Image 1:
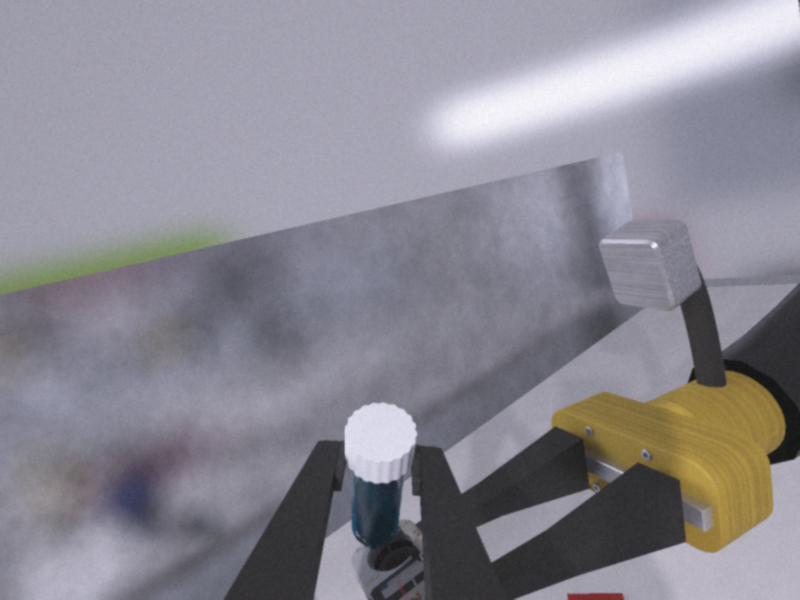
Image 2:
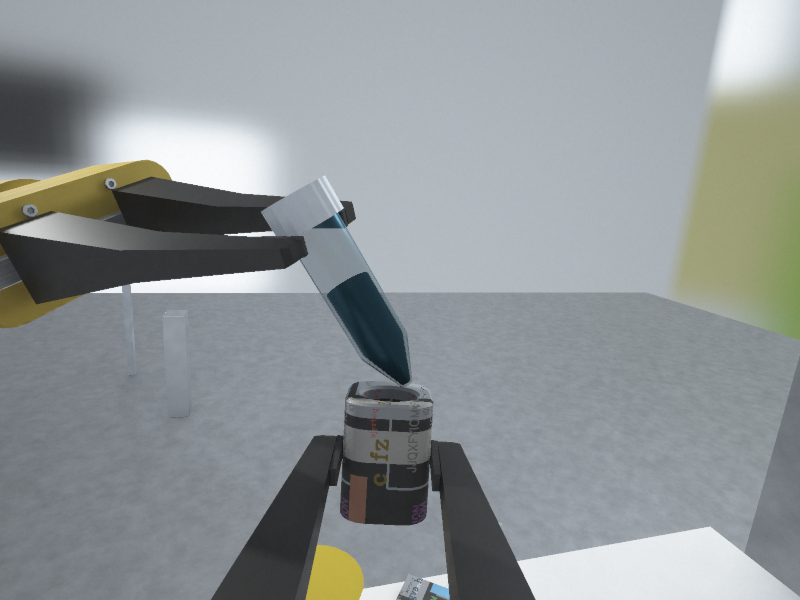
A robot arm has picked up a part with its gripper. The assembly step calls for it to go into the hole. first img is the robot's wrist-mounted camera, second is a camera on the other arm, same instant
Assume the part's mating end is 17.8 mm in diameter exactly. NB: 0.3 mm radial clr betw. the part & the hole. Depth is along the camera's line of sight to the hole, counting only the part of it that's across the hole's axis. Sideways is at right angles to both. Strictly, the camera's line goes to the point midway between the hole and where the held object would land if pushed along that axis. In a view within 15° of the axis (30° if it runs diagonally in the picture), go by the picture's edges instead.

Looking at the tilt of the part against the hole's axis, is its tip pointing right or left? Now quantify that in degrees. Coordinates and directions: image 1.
14° left
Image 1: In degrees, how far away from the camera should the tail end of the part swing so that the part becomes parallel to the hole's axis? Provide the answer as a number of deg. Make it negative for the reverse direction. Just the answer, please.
31
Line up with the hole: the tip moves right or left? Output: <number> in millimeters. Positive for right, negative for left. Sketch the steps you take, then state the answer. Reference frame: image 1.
Tip at [373, 544], hole at [390, 549]
Gap along the axis ≈ 2.5 mm
Pushed straight in, it lands at [376, 549]
Its miss has a component of 12.9 px left
Scale that way ≈ 2.63 px/mm
Offset = 12.9 / 2.63 = 4.9 mm
=> 4.9
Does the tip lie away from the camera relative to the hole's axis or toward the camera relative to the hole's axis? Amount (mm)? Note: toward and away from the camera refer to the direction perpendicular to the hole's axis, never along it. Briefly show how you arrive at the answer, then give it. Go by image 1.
Image 1: tip at [373, 544], hole at [390, 549]
Image 2: tip at [406, 383], hole at [389, 393]
Let g be the gap along the axis, d the offset away from image 1's camera, and s the offset to the right in image 1
s ≈ -4.9 mm
In image 1 it looks 5.2 mm out along the axis: 0.79 g + 0.62 d + 0.01 s = 5.2
In image 2 it looks 5.6 mm across the axis (right is positive): 1.0 d - 0.09 s = 5.6
Solving: g = 2.6 mm, d = 5.2 mm
=> 5.2 mm away
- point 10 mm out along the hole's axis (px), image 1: [380, 529]
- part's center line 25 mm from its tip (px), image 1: [375, 511]
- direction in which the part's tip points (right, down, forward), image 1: [-0.06, 0.79, 0.61]
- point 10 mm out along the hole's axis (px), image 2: [391, 363]
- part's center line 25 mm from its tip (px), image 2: [370, 322]
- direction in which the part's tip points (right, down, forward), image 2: [0.48, 0.84, 0.26]
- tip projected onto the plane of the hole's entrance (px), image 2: [406, 390]
